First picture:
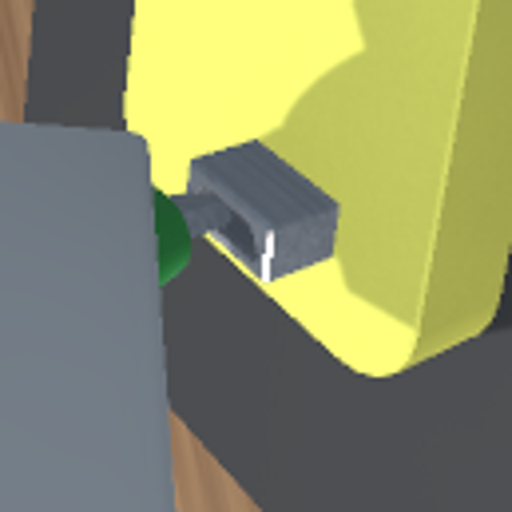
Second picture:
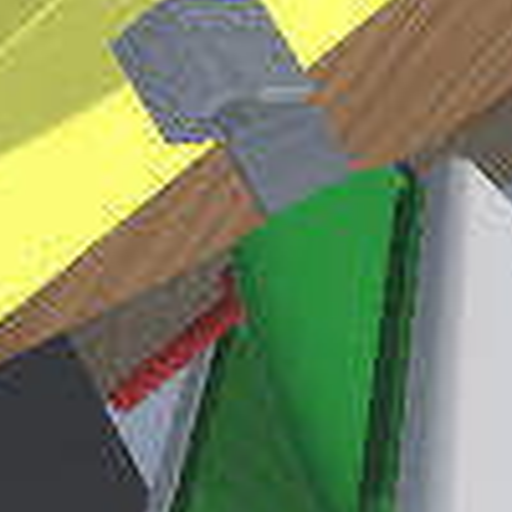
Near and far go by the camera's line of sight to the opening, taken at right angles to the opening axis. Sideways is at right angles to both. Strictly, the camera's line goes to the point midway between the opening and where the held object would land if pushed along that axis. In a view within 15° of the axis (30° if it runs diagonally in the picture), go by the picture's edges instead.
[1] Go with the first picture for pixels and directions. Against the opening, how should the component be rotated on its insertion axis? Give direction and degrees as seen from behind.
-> Clockwise 25°
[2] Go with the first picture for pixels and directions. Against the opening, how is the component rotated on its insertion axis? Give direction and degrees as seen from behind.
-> Anticlockwise 25°
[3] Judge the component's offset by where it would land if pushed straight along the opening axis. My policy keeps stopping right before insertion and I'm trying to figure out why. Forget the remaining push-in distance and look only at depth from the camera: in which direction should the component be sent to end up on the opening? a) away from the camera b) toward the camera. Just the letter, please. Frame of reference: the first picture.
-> b
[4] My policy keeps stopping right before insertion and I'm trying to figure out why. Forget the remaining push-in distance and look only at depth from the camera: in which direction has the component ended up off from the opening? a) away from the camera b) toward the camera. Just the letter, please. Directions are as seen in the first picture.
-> a
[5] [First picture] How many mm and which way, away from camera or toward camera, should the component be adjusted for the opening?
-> 1.6 mm toward the camera.
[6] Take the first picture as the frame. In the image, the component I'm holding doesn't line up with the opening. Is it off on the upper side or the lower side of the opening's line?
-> upper
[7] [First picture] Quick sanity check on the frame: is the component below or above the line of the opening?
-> Above
